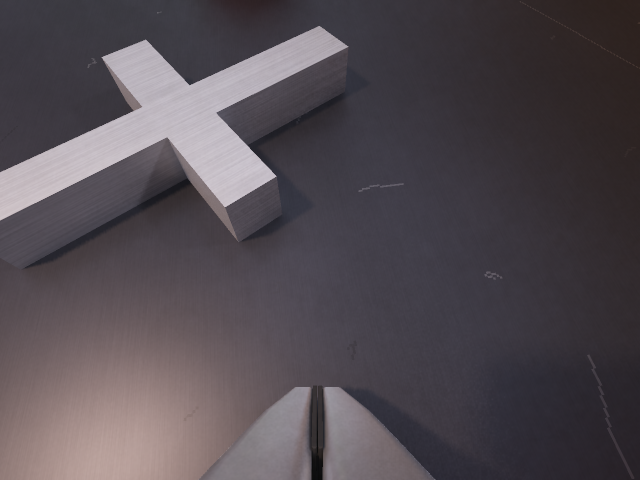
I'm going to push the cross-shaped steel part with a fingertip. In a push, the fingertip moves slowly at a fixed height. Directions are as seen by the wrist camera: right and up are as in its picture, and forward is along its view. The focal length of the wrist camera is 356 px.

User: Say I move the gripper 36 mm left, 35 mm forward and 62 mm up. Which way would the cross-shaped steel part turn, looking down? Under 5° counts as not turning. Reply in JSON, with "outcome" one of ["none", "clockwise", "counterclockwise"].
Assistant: {"outcome": "none"}

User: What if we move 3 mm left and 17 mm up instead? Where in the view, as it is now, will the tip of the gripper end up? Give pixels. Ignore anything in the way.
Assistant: [306, 345]
